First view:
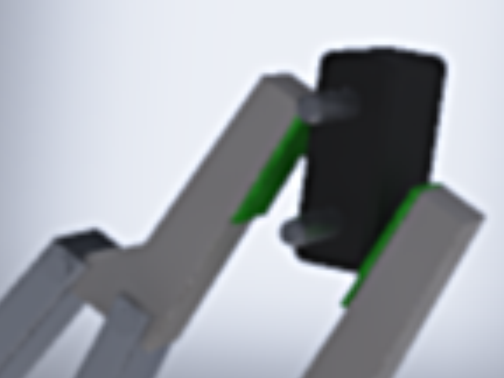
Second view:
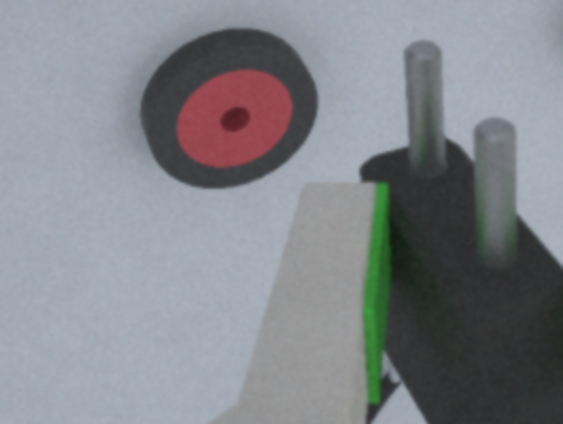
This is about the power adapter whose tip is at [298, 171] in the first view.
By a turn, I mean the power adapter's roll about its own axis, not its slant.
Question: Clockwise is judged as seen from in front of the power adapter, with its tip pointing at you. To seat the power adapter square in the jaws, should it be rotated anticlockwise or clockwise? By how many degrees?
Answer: Clockwise, 25.1 deg
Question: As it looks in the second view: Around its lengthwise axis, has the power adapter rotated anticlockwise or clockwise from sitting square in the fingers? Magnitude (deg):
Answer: Anticlockwise, 25.1 deg
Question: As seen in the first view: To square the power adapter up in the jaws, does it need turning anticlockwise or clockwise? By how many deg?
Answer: Clockwise, 25.1 deg
